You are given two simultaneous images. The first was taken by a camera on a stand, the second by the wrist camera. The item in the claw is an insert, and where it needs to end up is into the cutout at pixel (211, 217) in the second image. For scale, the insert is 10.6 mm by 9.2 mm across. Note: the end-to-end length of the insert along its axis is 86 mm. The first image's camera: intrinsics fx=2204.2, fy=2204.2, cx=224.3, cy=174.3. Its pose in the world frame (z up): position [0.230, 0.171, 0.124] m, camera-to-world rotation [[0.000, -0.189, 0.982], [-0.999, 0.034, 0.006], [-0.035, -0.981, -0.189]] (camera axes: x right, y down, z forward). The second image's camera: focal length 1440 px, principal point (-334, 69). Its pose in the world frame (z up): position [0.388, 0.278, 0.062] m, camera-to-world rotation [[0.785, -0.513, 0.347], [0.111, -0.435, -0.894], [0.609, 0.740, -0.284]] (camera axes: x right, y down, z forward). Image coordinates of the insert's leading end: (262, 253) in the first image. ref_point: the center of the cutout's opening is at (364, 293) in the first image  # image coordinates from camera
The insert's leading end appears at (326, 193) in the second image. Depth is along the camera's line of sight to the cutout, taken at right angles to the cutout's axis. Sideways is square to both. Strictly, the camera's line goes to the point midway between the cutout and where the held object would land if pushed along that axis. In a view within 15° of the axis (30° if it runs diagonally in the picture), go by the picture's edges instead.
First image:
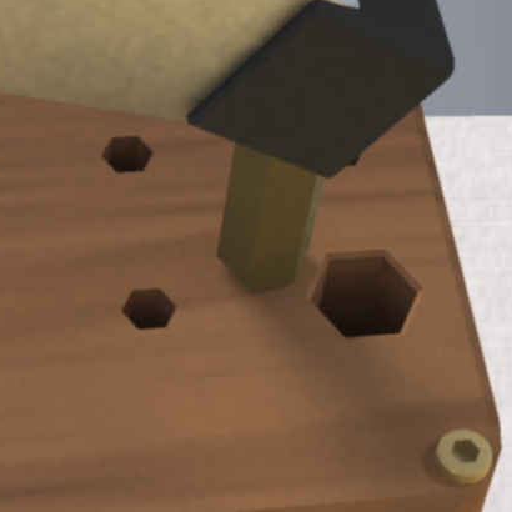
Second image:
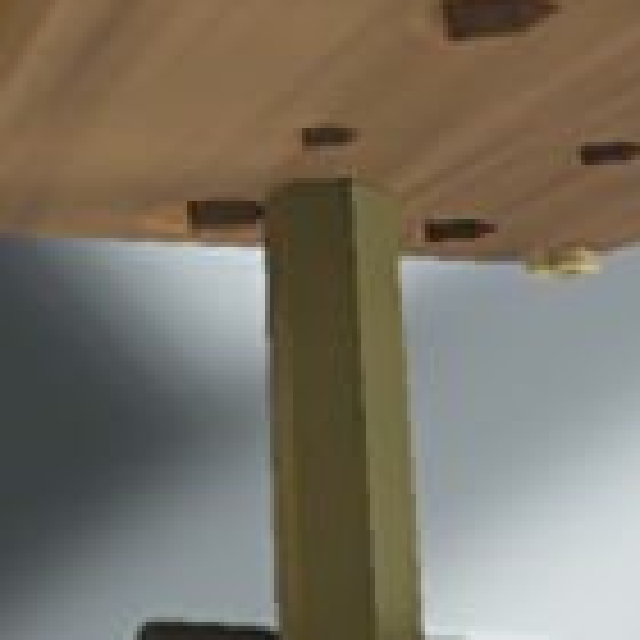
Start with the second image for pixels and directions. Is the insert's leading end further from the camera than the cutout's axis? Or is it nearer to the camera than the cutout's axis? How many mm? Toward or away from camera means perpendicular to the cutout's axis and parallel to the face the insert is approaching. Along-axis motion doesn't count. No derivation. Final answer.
nearer, 7.6 mm
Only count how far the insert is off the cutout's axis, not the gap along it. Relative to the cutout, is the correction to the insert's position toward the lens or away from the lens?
Away from the lens
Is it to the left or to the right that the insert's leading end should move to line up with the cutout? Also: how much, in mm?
left, 9.7 mm
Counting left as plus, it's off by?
-9.7 mm
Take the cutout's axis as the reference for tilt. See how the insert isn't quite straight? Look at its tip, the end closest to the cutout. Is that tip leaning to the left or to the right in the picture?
Right
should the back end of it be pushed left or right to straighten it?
right
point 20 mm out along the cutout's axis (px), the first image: (388, 182)
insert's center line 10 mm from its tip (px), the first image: (272, 202)
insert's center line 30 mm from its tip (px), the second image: (344, 559)
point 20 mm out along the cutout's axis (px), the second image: (227, 437)
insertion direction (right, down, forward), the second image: [0.06, -0.93, 0.35]
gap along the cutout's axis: 0.4 mm
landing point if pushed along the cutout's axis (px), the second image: (326, 189)
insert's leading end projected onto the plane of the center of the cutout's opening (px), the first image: (262, 255)
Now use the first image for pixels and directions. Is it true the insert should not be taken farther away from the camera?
Yes
